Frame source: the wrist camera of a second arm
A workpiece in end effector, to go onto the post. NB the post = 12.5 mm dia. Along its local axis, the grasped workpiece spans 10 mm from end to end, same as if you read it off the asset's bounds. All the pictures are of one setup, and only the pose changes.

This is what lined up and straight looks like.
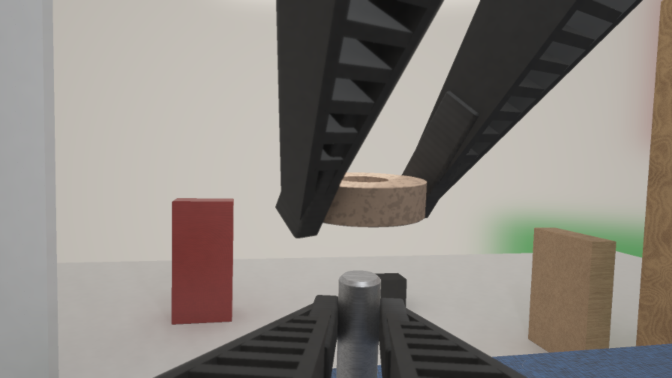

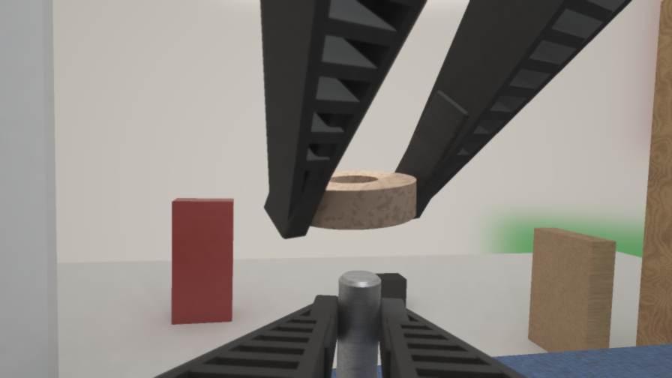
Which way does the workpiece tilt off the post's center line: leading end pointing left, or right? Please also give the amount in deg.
2 degrees right
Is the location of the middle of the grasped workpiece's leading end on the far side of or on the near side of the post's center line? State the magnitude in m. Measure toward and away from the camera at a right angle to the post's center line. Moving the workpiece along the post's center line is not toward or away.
0.001 m to the near side
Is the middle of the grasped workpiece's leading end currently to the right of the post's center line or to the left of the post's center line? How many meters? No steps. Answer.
0.003 m left
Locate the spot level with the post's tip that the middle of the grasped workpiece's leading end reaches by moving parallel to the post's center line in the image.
x=351, y=276
